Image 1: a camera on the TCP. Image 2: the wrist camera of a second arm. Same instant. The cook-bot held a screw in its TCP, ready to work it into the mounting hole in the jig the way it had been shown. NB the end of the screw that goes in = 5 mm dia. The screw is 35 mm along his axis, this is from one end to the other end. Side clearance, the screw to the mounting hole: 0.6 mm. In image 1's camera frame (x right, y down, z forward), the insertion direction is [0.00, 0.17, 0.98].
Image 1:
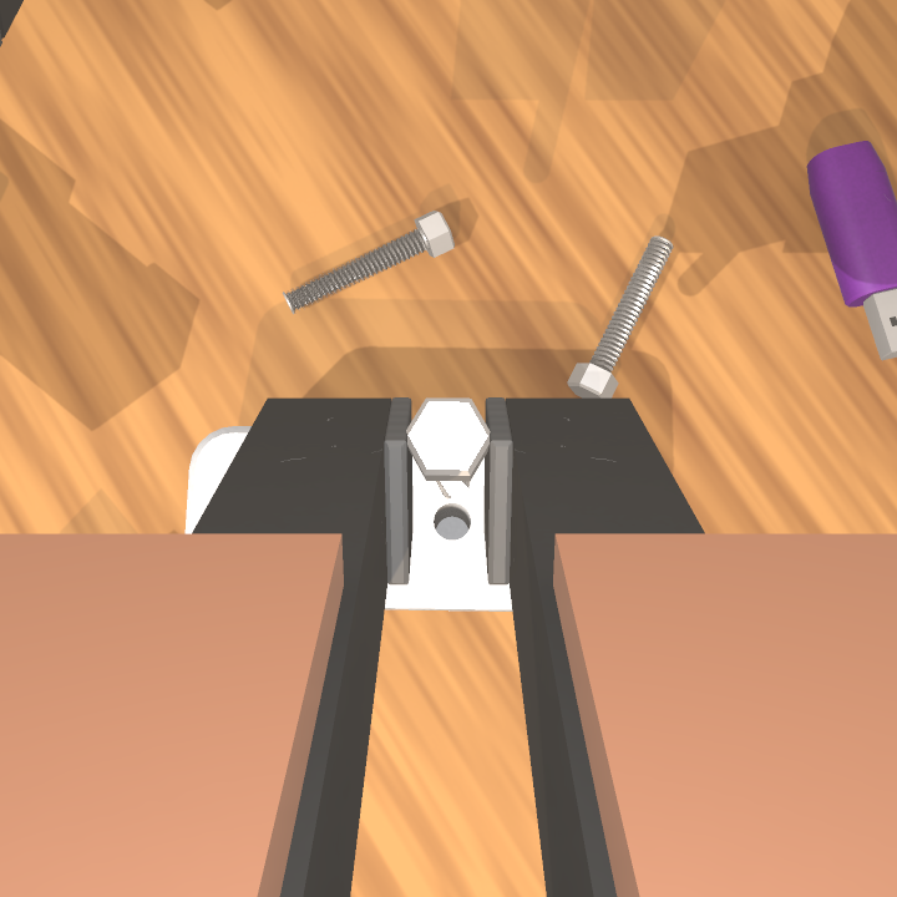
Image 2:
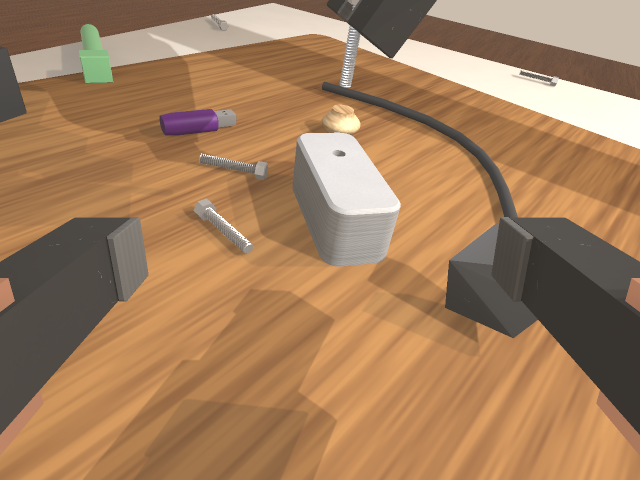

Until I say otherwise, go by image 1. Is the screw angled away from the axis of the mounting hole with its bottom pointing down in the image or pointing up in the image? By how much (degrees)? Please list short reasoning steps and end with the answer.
Bottom at (451, 481)
30 mm back along its center line: (448, 444)
If it were straight, that would be at (452, 440)
The difference has a component of 3.5 px down in the image
At about 9.49 px/mm, that's 3.5 / 9.49 = 0.4 mm
Its tail end leans asin(0.4 / 30) = 1° that way, so its bottom points up in the image
Answer: Up, 1 deg
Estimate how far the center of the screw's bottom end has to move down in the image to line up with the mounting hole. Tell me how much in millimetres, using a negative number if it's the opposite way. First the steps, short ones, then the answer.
Bottom at (451, 481), mounting hole at (452, 521)
Gap along the axis ≈ 30.8 mm
Pushed straight in, it lands at (451, 507)
Its miss has a component of 13.9 px up in the image
Scale that way ≈ 6.04 px/mm
Offset = 13.9 / 6.04 = 2.3 mm
Answer: +2.3
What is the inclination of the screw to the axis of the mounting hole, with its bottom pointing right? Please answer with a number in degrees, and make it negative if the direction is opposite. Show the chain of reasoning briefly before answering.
Bottom at (451, 481)
30 mm back along its center line: (448, 444)
If it were straight, that would be at (452, 440)
The difference has a component of 3.5 px left
At about 9.65 px/mm, that's 3.5 / 9.65 = 0.4 mm
Its tail end leans asin(0.4 / 30) = 1° that way, so its bottom points right
Answer: +1
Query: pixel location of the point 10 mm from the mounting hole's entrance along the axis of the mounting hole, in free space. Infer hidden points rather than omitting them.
(452, 515)
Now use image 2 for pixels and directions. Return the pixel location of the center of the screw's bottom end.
(345, 85)
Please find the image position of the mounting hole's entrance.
(338, 153)
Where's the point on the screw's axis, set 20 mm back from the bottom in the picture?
(354, 33)
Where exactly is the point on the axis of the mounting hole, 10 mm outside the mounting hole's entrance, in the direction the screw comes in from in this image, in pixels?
(342, 132)
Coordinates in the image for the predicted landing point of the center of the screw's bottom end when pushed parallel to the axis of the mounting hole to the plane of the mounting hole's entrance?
(334, 153)
